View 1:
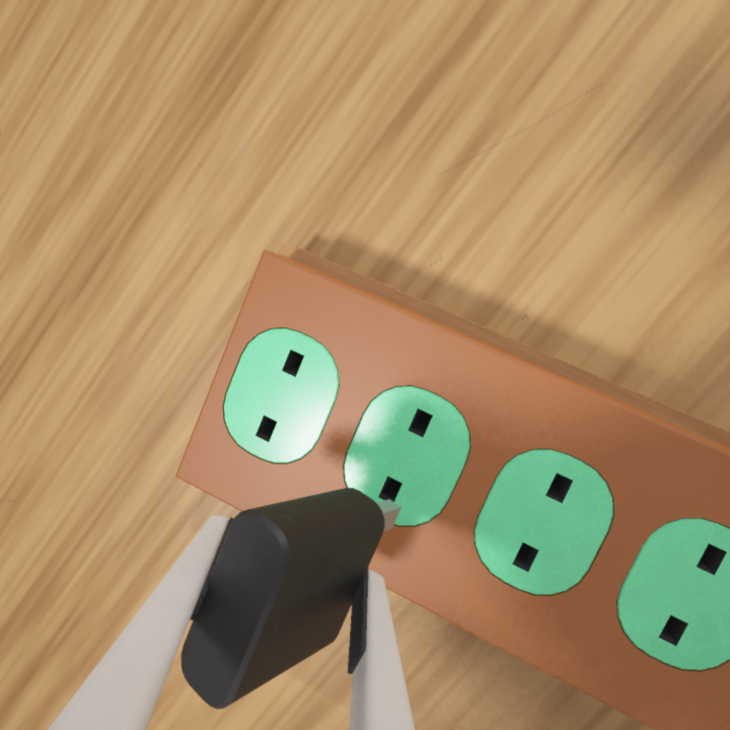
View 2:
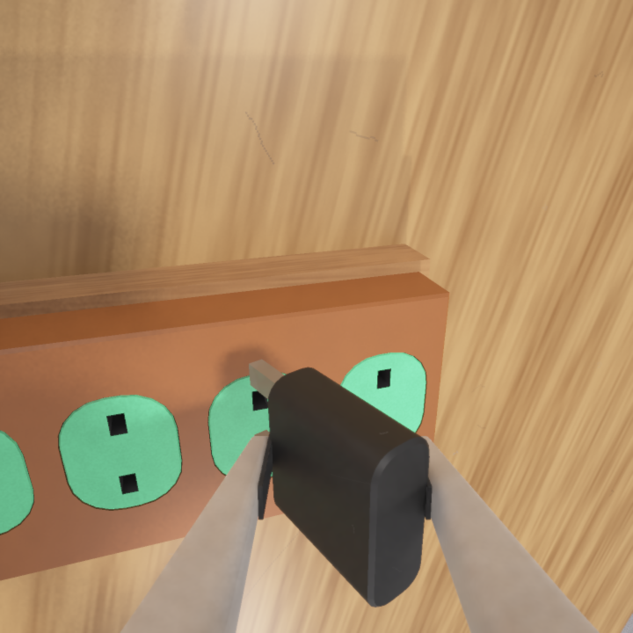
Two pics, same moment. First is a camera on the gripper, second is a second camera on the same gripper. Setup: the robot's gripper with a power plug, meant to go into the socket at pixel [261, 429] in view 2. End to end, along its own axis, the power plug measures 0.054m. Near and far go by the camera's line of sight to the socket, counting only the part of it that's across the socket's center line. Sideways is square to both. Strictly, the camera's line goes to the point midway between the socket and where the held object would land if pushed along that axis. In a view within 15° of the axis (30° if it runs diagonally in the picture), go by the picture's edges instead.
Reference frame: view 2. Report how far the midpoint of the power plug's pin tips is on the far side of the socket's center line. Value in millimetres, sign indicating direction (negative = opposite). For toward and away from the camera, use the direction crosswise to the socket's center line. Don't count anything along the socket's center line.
-21.6

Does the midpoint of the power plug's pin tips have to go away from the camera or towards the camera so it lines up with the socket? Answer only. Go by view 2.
Away

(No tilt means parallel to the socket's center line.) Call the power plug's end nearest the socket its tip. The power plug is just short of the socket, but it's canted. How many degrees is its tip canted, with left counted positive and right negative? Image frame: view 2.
+20°

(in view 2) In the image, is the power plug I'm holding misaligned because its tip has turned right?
No

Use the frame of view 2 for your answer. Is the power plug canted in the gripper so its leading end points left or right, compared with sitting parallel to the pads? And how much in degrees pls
37 degrees left
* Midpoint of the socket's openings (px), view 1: [405, 456]
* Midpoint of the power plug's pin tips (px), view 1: [375, 549]
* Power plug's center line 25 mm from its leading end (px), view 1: [320, 573]
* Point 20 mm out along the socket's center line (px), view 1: [393, 473]
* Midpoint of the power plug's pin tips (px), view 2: [257, 407]
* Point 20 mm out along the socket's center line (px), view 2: [275, 470]
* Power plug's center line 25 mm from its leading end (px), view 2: [312, 453]
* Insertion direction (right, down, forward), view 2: [-0.30, -0.38, 0.88]
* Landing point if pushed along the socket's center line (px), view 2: [246, 373]
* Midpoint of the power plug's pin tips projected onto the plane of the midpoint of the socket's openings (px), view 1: [388, 526]

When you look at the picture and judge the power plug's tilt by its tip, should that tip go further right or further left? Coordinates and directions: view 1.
The tip should go further left.

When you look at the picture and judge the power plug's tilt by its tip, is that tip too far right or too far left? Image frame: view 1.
The tip is too far right.
